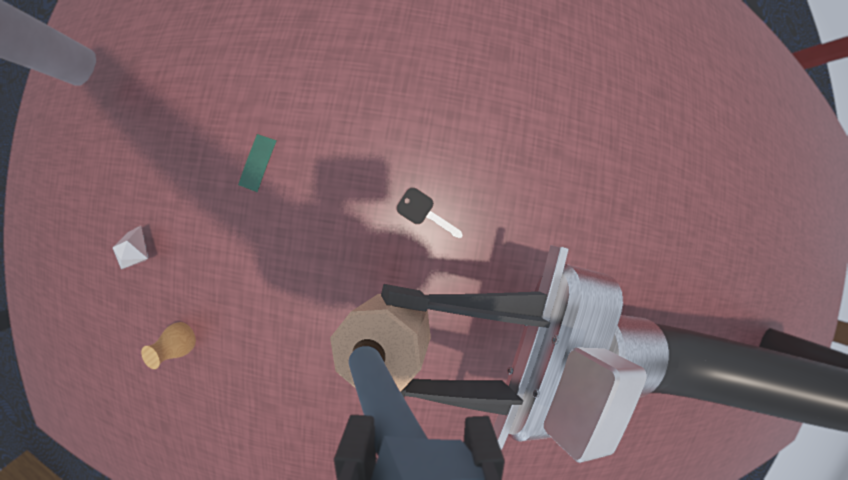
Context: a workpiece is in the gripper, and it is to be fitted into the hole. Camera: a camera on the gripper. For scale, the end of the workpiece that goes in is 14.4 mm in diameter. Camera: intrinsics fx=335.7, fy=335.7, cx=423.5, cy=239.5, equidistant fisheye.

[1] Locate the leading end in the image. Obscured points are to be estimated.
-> (364, 359)
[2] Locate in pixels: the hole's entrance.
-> (368, 355)
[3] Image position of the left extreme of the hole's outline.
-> (352, 353)
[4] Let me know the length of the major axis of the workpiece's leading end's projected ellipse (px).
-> 23 px
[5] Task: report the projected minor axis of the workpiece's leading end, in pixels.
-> 21 px
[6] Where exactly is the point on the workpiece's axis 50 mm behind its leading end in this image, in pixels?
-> (390, 421)
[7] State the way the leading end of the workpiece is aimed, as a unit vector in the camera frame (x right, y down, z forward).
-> [-0.32, -0.05, 0.95]
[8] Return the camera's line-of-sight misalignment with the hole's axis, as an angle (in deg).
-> 25°
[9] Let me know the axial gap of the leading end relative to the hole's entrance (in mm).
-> 2.3 mm
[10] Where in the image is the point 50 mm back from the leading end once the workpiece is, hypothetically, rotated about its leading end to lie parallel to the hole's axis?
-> (320, 412)
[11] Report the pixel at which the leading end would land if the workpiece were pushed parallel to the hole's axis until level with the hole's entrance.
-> (365, 358)
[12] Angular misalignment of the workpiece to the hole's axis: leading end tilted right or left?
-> left
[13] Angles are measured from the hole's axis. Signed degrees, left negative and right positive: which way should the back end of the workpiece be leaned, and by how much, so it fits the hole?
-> -24°
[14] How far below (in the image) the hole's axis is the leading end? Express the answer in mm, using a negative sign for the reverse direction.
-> 1.5
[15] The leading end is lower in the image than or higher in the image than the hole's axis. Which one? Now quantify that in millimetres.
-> lower, 1.5 mm
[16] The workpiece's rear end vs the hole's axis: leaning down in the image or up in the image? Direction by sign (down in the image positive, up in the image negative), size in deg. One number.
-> 3
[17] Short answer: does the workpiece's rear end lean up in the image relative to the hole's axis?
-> no
